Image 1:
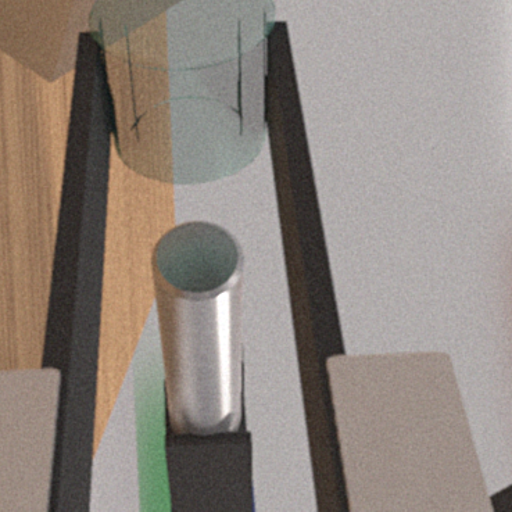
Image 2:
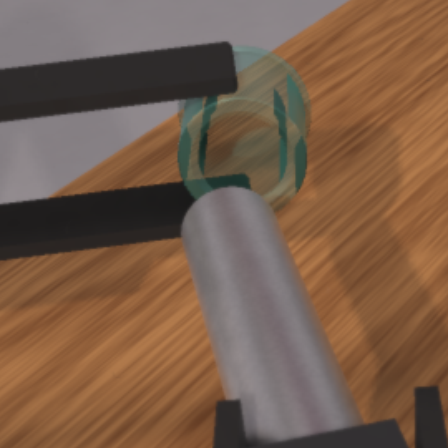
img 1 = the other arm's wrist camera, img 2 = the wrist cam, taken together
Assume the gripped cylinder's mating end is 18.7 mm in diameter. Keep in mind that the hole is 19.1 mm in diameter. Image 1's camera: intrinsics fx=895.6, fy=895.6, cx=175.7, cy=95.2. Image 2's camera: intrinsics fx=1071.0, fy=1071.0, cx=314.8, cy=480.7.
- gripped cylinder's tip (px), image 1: (197, 256)
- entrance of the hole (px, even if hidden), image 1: (189, 134)
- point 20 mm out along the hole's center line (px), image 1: (194, 214)
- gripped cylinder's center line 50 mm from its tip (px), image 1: (202, 367)
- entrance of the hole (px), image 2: (242, 161)
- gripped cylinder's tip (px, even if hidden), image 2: (228, 229)
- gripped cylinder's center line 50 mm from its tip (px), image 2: (280, 377)
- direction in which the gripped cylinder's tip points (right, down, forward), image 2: [-0.22, -0.64, 0.74]
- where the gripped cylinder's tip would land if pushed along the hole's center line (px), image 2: (233, 162)
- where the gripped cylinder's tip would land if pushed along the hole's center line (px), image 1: (189, 141)
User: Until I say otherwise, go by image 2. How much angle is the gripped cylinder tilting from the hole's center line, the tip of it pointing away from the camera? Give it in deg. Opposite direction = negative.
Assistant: 1
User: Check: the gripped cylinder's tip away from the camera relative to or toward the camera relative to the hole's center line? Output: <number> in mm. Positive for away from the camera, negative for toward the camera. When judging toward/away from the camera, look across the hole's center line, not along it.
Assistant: 0
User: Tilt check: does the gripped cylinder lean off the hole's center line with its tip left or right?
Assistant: left
